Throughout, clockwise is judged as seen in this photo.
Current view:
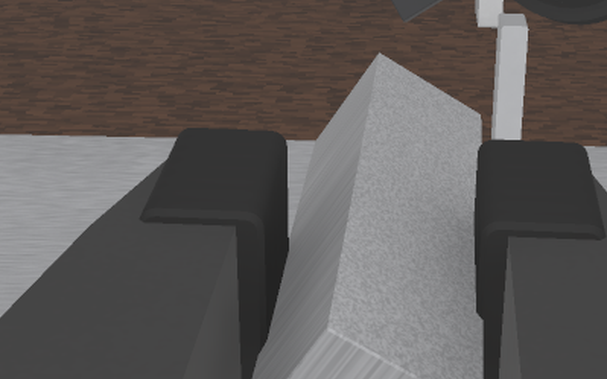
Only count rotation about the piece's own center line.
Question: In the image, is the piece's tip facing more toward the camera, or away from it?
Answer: Away
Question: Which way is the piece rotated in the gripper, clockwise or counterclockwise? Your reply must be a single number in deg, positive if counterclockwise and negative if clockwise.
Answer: -32
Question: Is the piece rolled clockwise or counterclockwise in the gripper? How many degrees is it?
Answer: 32° clockwise
